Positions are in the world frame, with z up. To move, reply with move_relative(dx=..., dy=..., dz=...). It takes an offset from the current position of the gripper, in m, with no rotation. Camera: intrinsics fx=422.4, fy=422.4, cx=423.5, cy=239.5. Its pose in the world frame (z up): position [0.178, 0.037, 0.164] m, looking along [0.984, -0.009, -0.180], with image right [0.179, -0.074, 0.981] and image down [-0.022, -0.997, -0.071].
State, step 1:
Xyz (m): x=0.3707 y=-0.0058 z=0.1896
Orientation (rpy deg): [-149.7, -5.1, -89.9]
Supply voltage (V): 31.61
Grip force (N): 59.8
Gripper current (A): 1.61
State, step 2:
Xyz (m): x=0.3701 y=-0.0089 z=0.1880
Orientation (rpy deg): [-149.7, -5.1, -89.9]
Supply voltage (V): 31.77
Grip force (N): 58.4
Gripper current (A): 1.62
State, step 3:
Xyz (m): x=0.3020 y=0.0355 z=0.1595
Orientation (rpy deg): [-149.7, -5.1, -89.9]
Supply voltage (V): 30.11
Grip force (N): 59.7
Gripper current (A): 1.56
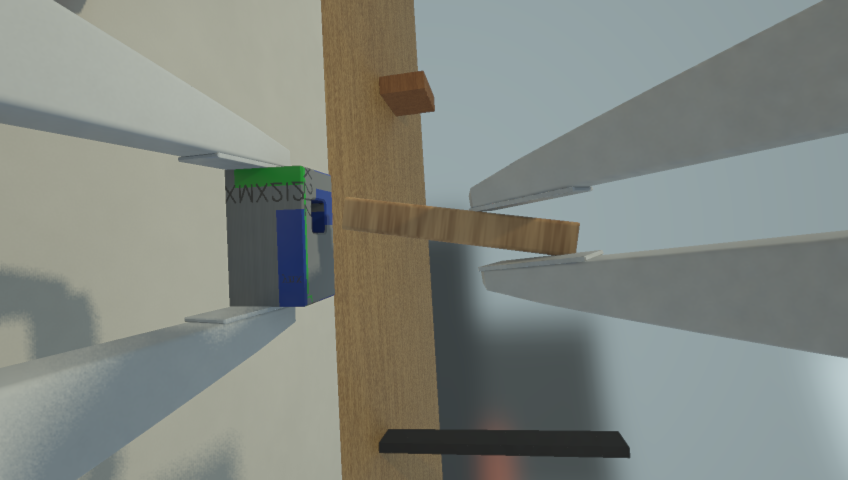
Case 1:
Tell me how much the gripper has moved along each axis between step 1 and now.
x=-0.0687 y=0.0413 z=-0.0301
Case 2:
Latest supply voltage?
30.11 V
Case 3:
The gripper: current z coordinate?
0.1595 m
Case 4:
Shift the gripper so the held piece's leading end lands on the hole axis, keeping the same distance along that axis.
move_relative(dx=-0.0017, dy=-0.0006, dz=0.0000)
